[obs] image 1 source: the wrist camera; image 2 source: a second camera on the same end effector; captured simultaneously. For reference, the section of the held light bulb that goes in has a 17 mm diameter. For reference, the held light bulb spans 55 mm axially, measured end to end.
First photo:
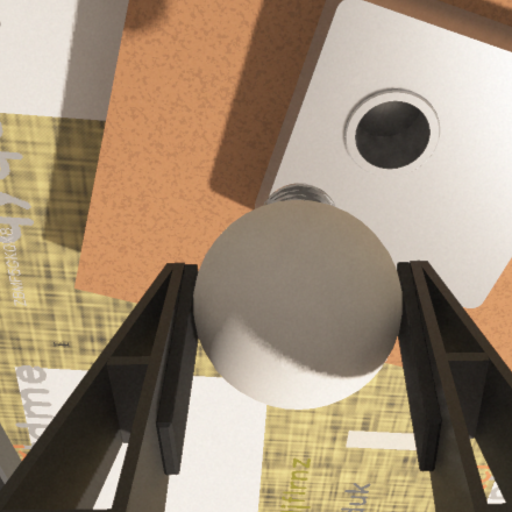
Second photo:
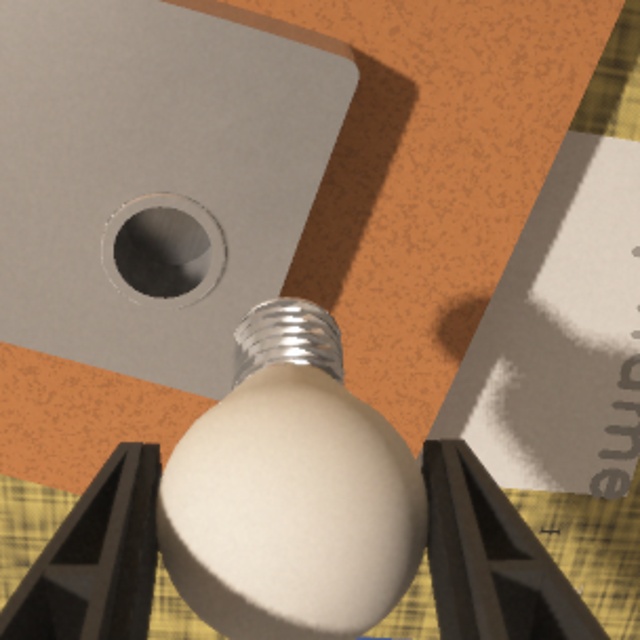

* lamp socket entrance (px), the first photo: [392, 136]
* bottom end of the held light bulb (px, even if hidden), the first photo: [299, 219]
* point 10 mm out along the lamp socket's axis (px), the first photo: [396, 156]
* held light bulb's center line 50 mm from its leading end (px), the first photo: [297, 341]
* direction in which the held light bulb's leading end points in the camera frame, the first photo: [-0.01, -0.50, 0.86]
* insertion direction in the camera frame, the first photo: [-0.02, -0.67, 0.74]
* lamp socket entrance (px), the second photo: [162, 253]
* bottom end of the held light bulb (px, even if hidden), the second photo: [287, 338]
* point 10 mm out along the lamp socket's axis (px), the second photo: [156, 273]
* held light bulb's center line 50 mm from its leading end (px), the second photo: [294, 590]
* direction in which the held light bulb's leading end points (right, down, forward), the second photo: [-0.03, -0.74, 0.67]
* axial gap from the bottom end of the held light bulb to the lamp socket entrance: 36.5 mm
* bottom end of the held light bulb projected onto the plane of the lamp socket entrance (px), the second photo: [287, 253]
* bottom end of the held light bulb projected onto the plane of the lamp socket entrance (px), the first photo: [298, 135]
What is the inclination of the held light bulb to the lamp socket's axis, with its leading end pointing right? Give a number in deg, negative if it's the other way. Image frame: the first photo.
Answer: -1
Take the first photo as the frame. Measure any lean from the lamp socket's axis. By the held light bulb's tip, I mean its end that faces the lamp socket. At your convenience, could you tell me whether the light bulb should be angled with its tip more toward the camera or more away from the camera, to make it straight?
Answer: Toward
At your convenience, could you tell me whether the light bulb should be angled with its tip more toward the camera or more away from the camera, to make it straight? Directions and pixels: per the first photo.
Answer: Toward
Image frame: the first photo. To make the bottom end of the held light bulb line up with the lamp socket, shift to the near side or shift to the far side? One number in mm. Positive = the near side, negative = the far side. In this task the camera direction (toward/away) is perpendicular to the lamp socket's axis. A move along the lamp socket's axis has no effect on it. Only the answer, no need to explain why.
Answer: -3.4
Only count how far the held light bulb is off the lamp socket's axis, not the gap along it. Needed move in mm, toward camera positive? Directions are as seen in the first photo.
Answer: -3.4 mm
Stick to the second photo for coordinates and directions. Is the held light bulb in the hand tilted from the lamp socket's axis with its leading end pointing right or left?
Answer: left
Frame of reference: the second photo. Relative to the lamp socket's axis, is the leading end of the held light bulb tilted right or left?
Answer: left
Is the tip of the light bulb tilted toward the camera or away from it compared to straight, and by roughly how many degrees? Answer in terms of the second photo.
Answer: Toward the camera, 11°
